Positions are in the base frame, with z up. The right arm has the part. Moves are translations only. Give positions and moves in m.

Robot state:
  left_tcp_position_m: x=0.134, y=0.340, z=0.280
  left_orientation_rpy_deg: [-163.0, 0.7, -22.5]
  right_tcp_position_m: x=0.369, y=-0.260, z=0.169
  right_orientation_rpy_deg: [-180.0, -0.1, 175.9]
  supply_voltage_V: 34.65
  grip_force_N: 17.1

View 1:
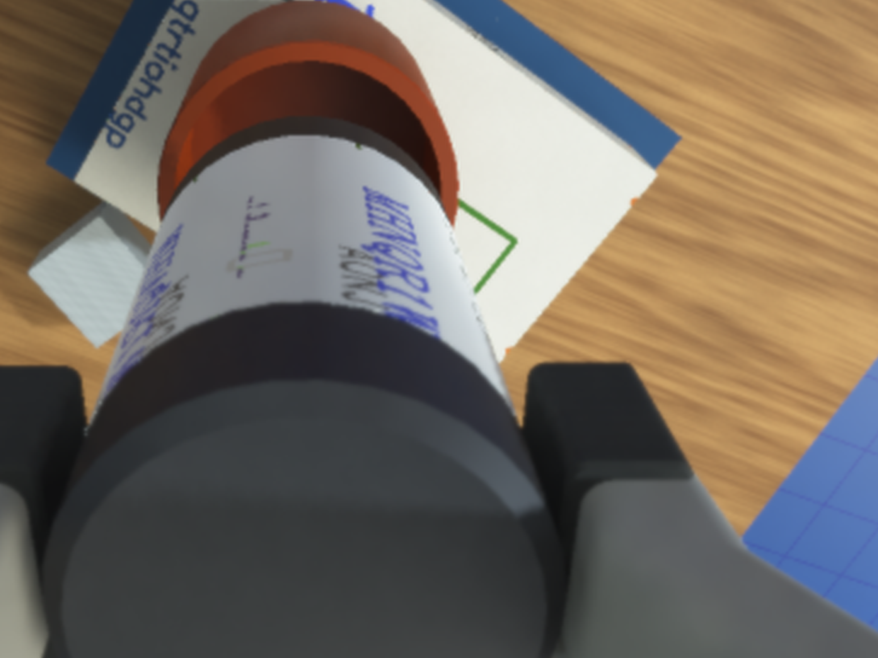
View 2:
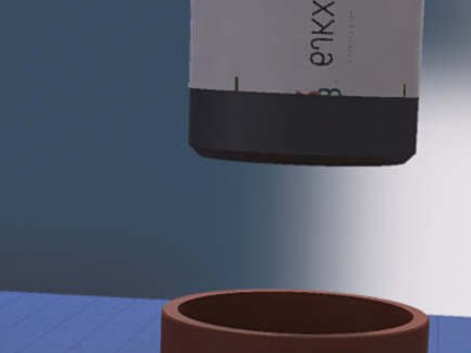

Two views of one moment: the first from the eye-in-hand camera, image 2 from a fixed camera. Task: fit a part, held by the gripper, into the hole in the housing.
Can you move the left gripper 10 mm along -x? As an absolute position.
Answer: x=0.124, y=0.340, z=0.280
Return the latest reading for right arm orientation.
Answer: [-180.0, -0.1, 175.9]
